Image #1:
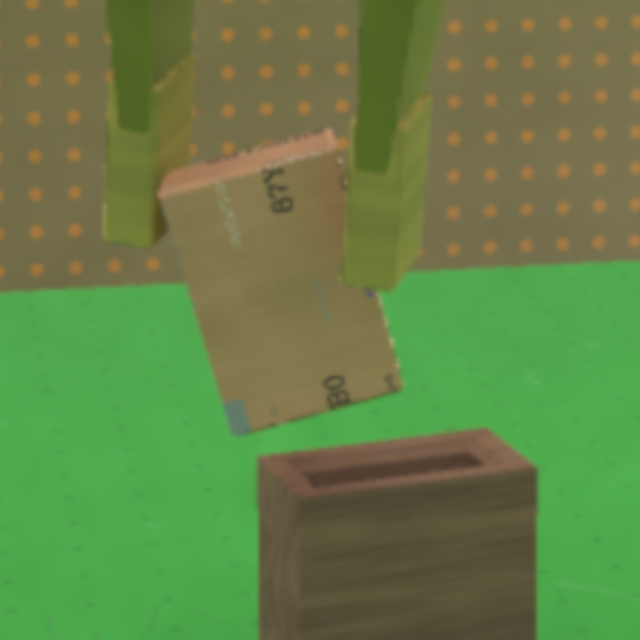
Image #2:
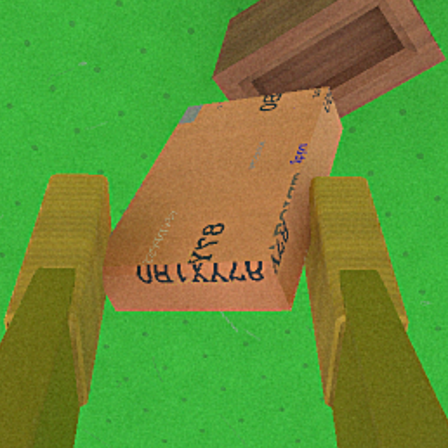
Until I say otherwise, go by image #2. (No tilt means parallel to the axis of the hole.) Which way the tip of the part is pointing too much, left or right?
It points too much to the right.
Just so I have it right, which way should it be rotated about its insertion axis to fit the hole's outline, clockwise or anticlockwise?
Anticlockwise
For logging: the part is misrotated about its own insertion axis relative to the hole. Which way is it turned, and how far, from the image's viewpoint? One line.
clockwise 16 degrees
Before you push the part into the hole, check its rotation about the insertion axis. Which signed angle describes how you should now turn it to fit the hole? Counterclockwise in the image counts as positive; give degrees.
+16°
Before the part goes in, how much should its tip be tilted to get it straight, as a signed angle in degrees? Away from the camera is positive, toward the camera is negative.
+11°
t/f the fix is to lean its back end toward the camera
true
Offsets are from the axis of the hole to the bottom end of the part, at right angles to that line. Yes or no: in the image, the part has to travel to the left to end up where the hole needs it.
No
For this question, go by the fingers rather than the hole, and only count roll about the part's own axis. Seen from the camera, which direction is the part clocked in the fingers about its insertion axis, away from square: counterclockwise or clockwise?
counterclockwise
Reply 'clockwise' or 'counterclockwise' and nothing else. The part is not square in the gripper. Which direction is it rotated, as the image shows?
counterclockwise
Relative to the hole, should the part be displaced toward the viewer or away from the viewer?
Toward the viewer
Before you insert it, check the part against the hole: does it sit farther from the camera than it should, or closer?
Farther
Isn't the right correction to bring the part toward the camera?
Yes
